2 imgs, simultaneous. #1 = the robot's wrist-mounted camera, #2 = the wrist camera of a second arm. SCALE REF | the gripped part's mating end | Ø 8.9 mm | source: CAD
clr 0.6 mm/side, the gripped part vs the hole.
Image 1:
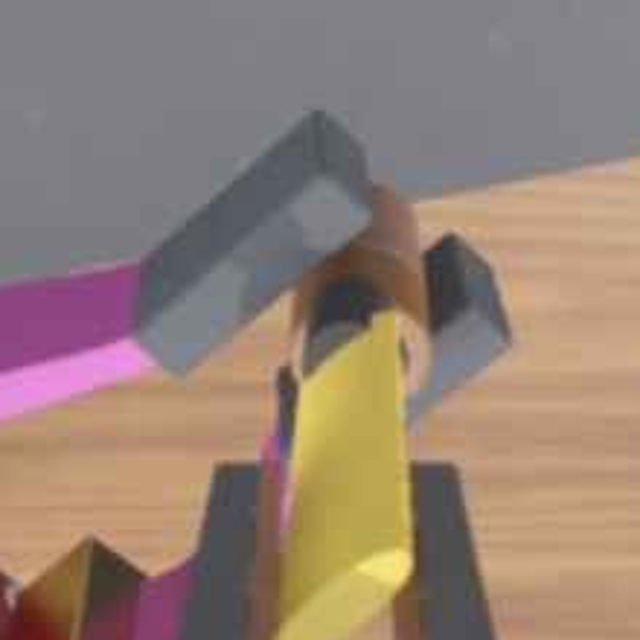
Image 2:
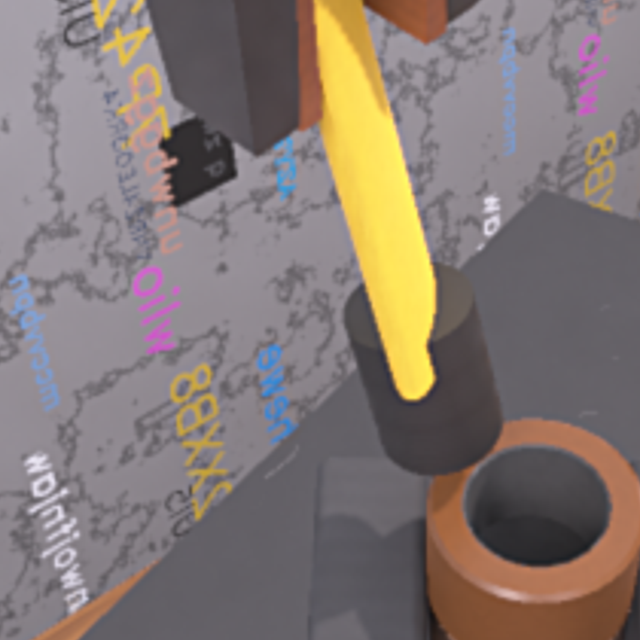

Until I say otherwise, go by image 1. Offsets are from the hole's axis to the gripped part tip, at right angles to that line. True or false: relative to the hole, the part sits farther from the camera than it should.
False

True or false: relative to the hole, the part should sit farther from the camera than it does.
True

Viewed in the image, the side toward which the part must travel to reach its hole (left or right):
Right

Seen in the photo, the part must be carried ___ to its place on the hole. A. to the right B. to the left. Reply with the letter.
A

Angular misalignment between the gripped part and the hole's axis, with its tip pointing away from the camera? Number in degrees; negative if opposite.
14.5

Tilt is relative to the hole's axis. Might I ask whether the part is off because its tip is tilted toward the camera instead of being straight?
No

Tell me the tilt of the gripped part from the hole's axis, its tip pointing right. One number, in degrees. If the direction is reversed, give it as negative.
1.1

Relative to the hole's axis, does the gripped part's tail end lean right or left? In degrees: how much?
Left, 1.1 degrees
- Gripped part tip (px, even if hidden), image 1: (350, 314)
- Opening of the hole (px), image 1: (360, 359)
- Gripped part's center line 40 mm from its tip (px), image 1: (342, 542)
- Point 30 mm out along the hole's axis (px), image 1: (366, 590)
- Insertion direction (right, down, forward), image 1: [0.00, -0.45, 0.89]
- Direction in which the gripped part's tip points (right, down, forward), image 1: [0.02, -0.21, 0.98]
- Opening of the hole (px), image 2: (536, 503)
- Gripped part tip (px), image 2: (443, 432)
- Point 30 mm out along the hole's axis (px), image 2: (564, 202)
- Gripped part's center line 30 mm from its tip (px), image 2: (343, 73)
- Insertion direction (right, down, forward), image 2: [0.00, 0.61, 0.79]
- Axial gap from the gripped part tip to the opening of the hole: 2.3 mm
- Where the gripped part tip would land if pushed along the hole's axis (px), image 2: (443, 451)
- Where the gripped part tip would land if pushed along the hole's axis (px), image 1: (349, 300)
